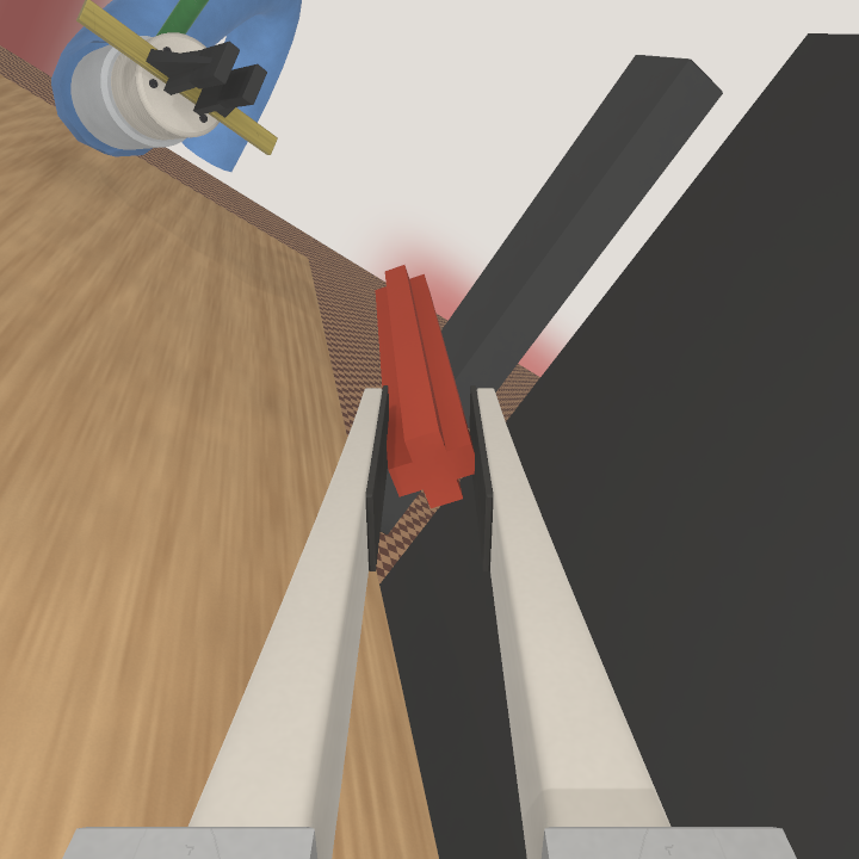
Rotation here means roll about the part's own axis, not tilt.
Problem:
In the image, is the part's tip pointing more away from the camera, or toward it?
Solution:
away
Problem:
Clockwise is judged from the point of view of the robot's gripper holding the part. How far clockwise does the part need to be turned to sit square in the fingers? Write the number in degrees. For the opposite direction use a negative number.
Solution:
+17
